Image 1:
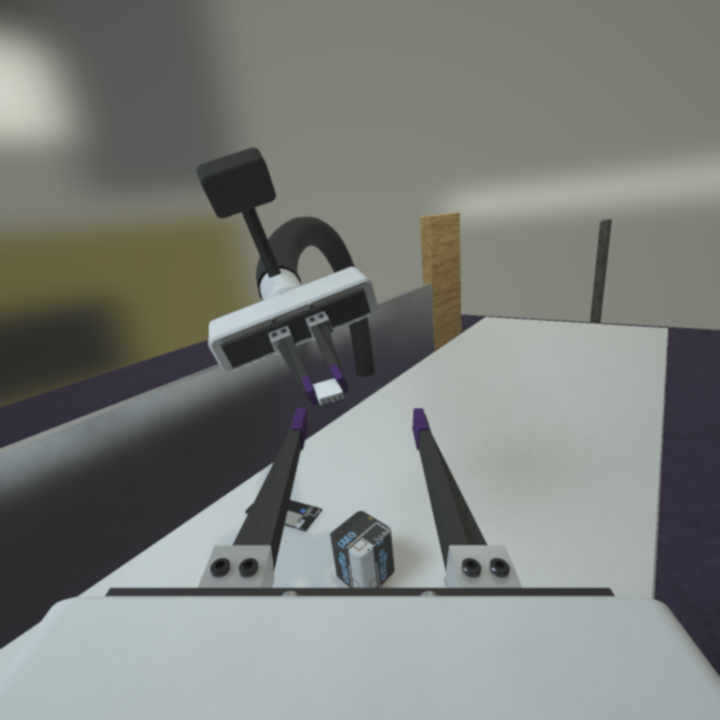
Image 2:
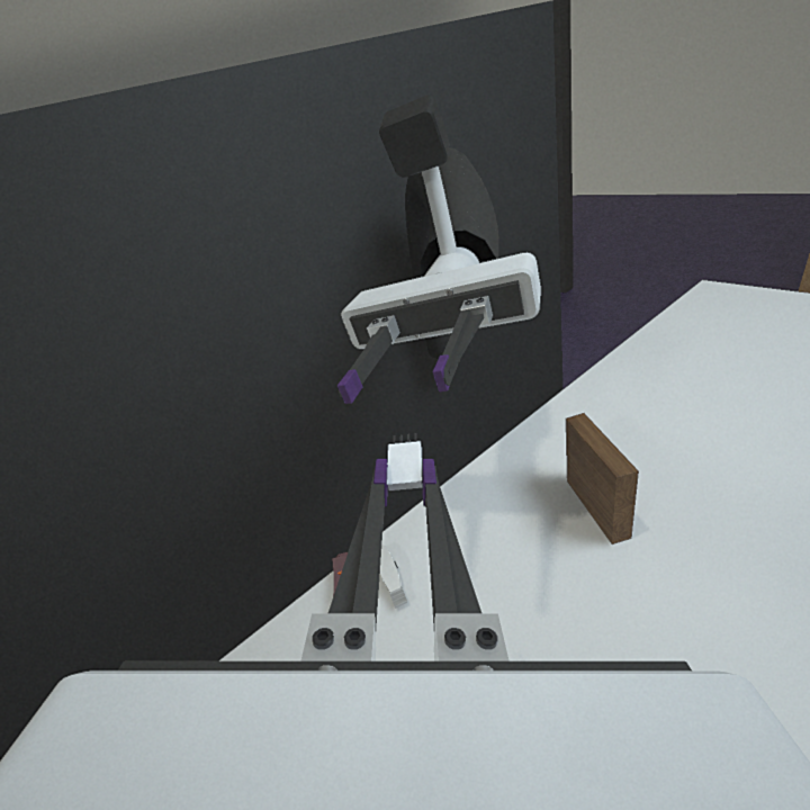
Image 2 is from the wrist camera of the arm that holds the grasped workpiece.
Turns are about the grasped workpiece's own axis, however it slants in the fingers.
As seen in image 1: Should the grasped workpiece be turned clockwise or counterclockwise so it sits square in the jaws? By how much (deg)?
Counterclockwise, 8°
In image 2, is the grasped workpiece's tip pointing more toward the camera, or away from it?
Away
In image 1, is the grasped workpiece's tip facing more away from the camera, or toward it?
Toward
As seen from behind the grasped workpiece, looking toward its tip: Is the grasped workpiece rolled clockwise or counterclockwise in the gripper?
Counterclockwise
